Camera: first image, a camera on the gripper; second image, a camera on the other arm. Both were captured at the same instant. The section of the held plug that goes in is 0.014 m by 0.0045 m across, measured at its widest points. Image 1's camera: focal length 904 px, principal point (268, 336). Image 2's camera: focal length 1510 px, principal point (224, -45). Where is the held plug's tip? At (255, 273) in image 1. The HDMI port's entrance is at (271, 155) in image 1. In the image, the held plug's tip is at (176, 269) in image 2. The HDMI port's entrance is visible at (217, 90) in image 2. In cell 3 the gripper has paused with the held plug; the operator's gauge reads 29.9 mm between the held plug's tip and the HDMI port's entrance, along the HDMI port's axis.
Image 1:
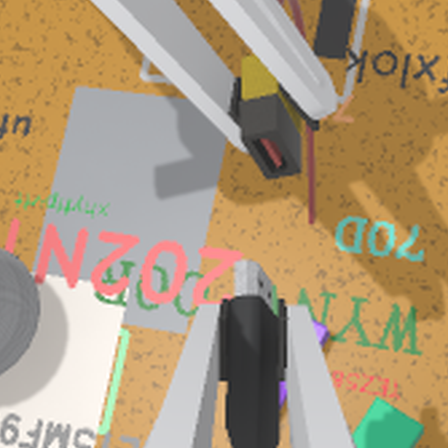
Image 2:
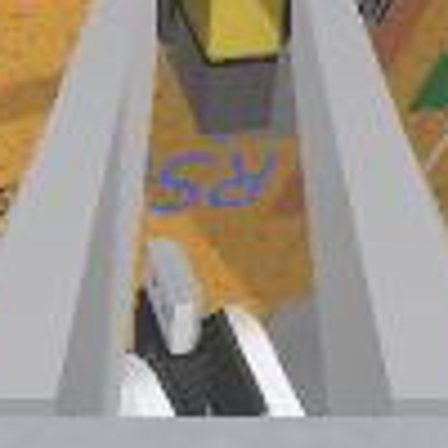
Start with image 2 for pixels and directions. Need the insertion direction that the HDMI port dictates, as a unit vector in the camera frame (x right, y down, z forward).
[0.07, -0.87, -0.49]

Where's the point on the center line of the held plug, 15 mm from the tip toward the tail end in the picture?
(171, 350)

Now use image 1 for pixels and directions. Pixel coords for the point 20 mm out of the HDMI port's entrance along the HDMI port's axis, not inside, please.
(271, 230)

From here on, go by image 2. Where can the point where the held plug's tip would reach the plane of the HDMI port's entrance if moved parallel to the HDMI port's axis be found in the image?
(188, 91)

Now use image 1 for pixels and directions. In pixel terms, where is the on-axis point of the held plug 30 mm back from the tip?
(253, 401)

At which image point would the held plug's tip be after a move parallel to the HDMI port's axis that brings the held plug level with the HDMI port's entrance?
(257, 159)

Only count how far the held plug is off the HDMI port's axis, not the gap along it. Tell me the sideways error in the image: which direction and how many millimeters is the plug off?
Left, 3 mm

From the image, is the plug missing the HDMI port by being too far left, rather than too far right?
Yes
